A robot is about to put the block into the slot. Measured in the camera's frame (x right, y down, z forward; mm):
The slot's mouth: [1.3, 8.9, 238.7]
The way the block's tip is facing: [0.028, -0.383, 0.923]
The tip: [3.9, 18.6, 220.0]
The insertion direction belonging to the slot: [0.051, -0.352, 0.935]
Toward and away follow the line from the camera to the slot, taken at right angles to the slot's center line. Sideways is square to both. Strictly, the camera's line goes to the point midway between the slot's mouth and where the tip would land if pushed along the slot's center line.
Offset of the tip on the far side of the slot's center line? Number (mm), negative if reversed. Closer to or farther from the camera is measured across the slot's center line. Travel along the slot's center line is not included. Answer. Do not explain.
2.1
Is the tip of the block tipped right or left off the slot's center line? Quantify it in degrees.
1 degree left
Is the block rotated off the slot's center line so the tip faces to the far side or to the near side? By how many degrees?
2 degrees to the near side
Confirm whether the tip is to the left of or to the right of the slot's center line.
right
